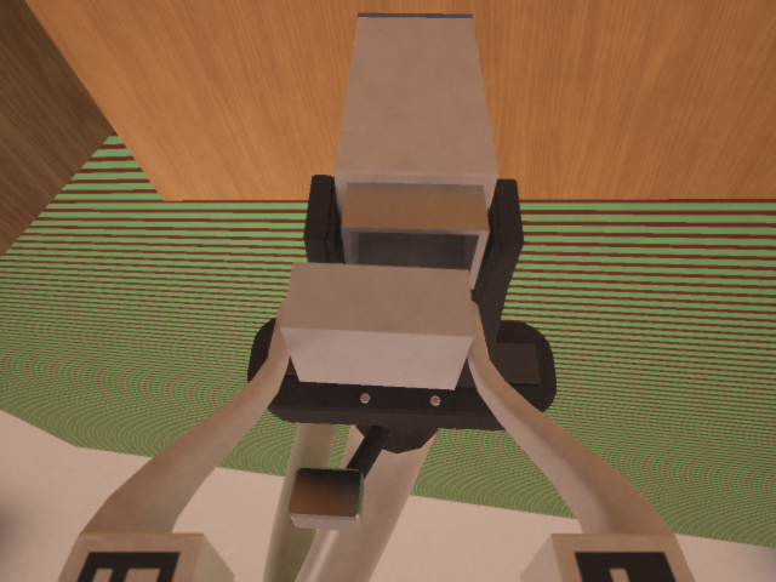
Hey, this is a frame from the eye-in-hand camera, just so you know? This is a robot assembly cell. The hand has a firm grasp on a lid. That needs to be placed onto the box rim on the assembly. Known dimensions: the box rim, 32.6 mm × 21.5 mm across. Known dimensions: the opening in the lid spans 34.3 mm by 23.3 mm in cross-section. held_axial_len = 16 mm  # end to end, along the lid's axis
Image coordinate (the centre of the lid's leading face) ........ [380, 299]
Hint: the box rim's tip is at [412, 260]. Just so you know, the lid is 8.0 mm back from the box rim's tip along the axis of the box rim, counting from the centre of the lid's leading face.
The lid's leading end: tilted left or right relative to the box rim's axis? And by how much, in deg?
0.8 degrees right
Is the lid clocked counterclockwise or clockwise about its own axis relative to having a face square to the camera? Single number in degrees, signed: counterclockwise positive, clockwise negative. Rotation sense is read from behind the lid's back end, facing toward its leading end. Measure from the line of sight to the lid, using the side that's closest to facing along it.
1.8
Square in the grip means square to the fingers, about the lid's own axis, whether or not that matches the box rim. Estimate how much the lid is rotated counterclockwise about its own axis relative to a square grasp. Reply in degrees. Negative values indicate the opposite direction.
0.1
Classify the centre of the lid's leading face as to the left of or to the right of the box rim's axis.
Left
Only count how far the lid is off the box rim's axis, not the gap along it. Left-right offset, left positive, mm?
7.4 mm
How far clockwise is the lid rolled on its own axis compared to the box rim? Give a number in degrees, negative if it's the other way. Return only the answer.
0.8
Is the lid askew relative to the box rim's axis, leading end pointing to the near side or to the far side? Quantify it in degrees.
1.4 degrees to the near side
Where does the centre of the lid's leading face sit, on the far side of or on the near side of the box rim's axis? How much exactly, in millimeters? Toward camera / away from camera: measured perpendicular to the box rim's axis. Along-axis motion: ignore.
5.1 mm to the far side
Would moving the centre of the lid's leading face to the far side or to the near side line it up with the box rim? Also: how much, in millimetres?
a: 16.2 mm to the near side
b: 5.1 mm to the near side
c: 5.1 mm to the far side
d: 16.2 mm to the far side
b
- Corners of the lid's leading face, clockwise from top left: [293, 260], [469, 269], [452, 330], [309, 323]
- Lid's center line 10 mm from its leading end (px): [378, 335]
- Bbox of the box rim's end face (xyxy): [341, 227, 489, 289]
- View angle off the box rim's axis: 50.2 degrees
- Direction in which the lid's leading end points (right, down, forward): [0.06, -0.83, 0.56]
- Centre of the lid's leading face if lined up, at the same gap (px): [412, 287]
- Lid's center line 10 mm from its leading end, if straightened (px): [378, 335]
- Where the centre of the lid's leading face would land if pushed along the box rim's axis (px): [382, 272]
